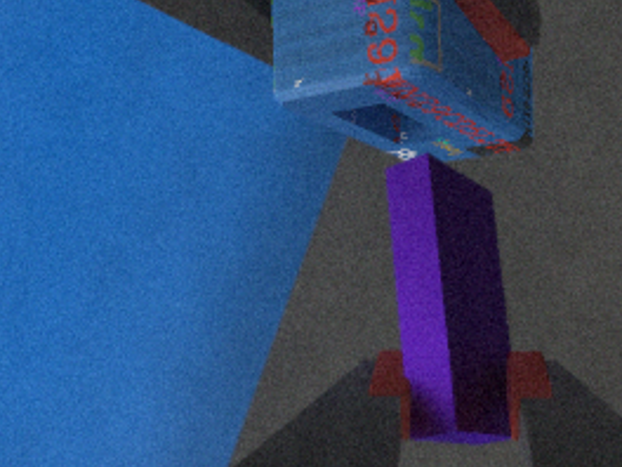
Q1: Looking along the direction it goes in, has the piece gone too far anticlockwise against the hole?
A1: Yes
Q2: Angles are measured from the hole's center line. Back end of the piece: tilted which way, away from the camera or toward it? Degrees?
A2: Toward the camera, 12°
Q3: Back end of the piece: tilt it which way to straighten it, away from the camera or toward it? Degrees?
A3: Away from the camera, 12°
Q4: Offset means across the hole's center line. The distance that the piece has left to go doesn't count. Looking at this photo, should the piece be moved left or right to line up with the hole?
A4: It should be moved left.
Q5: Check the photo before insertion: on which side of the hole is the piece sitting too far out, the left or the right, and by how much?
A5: The right, 8.2 mm
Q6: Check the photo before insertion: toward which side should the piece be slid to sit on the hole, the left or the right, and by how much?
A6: The left, 8.2 mm
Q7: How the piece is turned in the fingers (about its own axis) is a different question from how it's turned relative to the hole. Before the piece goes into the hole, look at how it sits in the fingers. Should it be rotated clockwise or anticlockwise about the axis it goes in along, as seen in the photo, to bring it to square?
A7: It should be rotated clockwise.
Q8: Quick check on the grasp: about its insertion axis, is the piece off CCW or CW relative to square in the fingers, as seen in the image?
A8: CCW
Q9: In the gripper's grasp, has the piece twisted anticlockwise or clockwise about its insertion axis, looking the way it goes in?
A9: Anticlockwise
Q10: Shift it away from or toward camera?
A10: Away
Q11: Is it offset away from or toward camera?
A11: Toward
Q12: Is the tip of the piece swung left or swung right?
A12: It's swung left.
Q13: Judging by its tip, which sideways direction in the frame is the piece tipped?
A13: Left
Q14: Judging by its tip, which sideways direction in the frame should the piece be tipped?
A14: Right
